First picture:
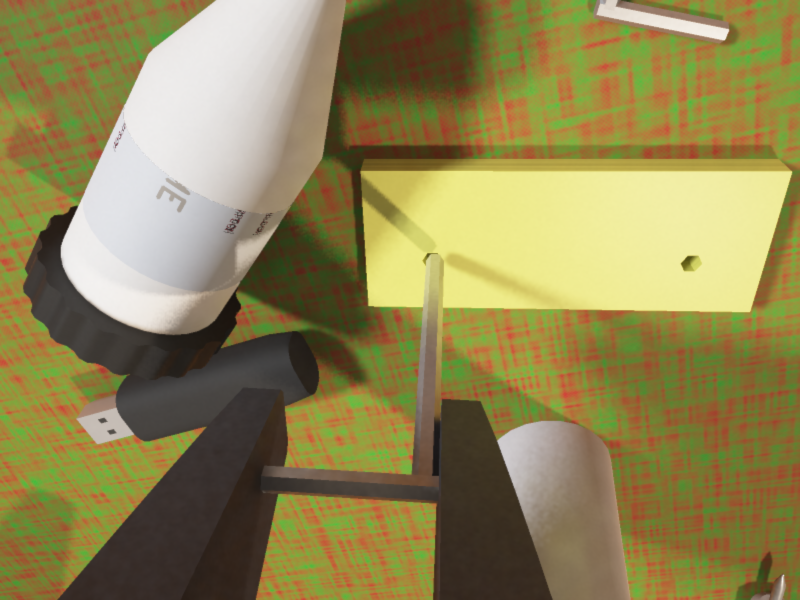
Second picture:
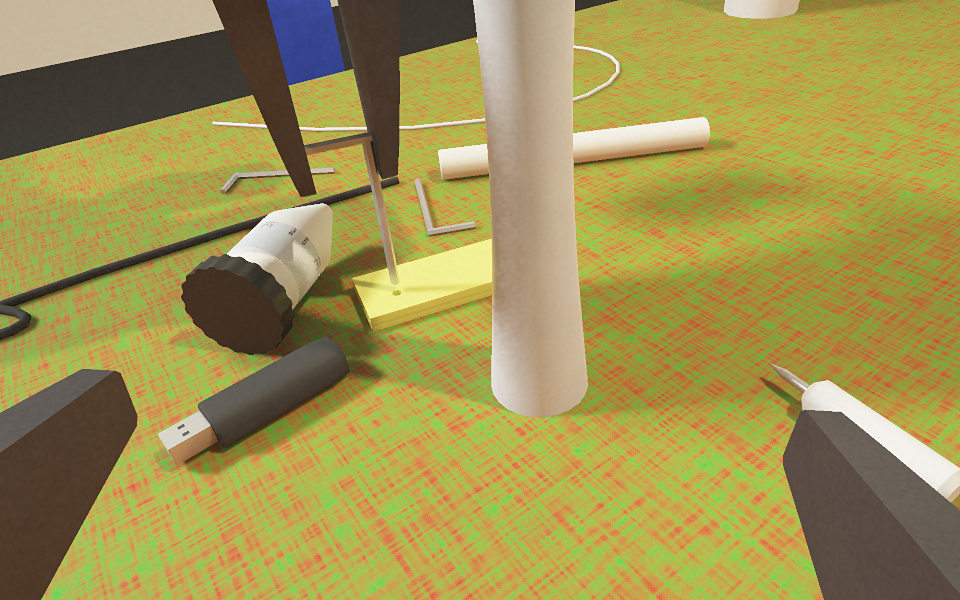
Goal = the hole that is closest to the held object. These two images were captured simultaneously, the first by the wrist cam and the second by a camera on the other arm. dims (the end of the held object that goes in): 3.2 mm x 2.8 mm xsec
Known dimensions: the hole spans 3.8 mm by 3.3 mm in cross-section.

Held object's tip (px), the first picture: (435, 260)
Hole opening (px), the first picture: (432, 260)
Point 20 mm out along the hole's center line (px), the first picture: (429, 322)
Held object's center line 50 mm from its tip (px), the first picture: (425, 467)
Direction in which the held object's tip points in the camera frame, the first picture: [0.07, -0.54, 0.84]
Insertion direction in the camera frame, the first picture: [0.07, -0.54, 0.84]
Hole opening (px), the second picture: (396, 292)
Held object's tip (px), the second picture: (395, 282)
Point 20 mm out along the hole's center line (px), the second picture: (386, 244)
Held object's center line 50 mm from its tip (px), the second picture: (368, 148)
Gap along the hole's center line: 3.0 mm
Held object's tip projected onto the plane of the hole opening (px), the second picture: (396, 289)
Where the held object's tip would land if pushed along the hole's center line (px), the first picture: (435, 252)
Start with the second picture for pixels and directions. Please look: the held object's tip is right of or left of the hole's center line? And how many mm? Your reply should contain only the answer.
Right, 0.2 mm
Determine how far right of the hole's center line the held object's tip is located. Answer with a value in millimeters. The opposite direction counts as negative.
0.2
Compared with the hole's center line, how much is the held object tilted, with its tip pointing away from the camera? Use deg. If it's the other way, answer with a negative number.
0
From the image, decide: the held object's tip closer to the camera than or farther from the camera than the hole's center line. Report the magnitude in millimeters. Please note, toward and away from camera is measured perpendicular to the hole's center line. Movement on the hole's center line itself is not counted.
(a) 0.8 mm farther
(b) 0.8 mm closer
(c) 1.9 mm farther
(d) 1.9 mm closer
c
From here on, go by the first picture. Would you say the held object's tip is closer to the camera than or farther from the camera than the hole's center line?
Closer
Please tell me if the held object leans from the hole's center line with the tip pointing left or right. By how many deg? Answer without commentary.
0°
